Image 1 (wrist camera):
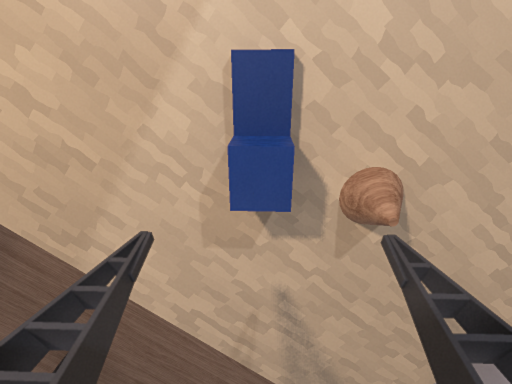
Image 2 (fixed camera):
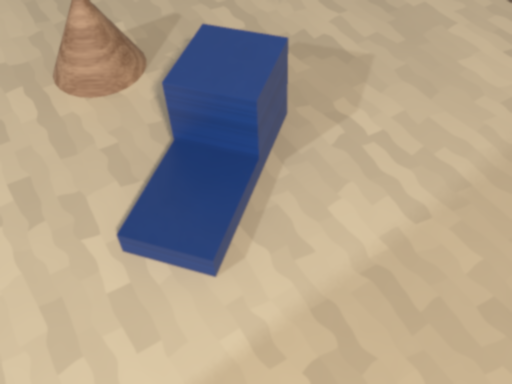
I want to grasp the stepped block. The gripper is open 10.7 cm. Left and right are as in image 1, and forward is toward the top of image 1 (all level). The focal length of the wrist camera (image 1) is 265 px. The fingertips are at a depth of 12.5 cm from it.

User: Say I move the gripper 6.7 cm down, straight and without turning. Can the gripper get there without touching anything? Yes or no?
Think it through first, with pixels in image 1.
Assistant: Path of the gripper's tip: [265, 236] to [266, 185]
Height above the table: 10.3 cm to 3.6 cm
Nothing is in the way.
Answer: Yes
